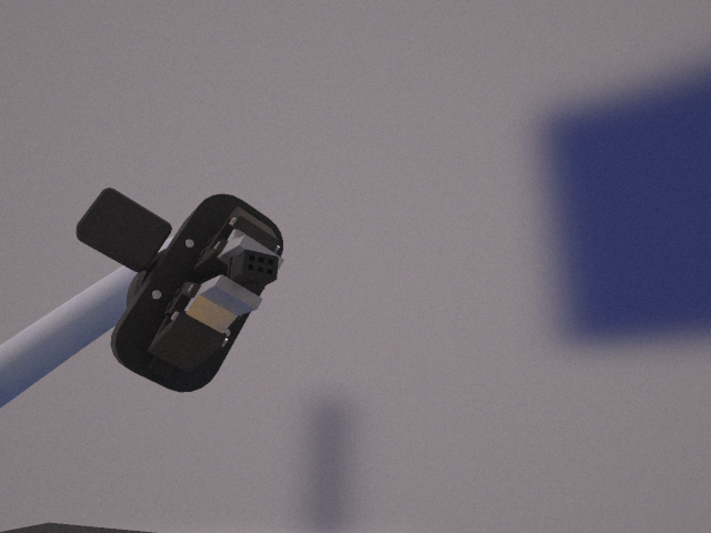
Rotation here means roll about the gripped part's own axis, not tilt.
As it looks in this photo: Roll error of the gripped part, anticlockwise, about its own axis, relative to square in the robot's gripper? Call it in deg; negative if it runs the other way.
+21
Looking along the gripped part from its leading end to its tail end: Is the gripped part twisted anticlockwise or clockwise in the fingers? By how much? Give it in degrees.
anticlockwise, 21 deg
